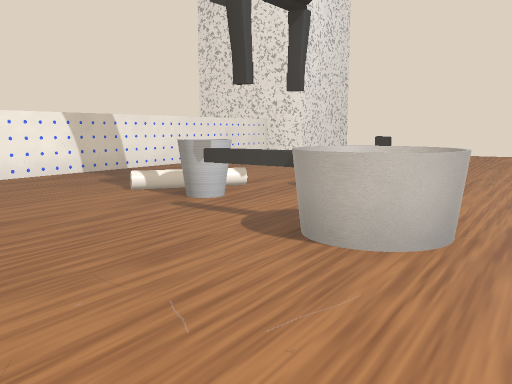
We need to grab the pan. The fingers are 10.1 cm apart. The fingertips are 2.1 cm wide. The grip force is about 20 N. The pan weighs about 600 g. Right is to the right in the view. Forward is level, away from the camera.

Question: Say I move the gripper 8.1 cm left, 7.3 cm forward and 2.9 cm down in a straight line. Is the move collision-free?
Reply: Yes
